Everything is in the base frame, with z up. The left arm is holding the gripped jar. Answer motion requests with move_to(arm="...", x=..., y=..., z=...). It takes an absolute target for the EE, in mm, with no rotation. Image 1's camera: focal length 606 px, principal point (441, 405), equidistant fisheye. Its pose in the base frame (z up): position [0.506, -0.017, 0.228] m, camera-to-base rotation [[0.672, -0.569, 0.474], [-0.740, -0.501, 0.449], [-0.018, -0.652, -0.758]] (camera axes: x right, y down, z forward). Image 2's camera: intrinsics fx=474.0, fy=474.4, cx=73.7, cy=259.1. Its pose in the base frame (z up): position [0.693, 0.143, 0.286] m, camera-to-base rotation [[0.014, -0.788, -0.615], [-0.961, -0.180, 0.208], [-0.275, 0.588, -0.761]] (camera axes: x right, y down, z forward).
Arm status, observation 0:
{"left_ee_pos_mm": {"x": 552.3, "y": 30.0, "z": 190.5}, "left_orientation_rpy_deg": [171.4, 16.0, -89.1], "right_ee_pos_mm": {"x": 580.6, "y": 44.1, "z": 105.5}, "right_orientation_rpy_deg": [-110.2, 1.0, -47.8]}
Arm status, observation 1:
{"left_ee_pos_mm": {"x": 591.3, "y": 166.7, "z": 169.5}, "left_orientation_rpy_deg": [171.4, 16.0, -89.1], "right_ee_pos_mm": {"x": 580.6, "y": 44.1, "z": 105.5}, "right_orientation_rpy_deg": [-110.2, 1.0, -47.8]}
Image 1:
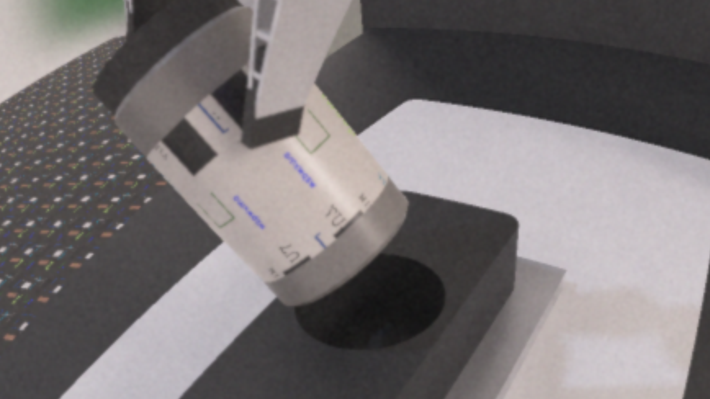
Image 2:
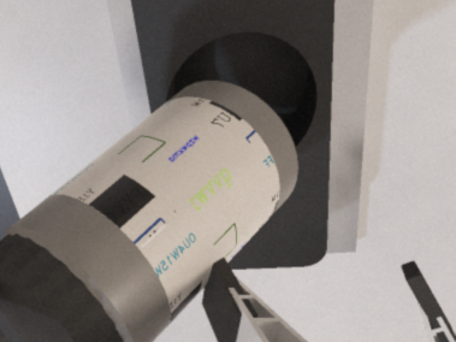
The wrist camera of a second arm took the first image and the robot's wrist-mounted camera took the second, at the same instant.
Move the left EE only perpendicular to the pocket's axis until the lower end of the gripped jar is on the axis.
move_to(arm="left", x=598.4, y=165.2, z=169.5)

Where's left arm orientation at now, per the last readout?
[171.4, 16.0, -89.1]
